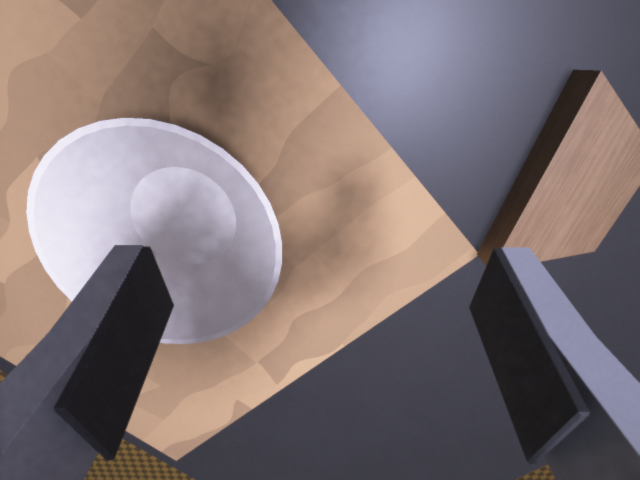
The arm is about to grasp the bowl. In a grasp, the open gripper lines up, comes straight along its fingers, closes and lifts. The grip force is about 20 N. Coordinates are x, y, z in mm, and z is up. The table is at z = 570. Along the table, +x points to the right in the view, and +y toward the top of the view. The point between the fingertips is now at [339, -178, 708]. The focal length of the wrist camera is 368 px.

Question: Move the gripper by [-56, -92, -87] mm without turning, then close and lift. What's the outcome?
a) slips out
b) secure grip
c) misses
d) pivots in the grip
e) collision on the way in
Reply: c
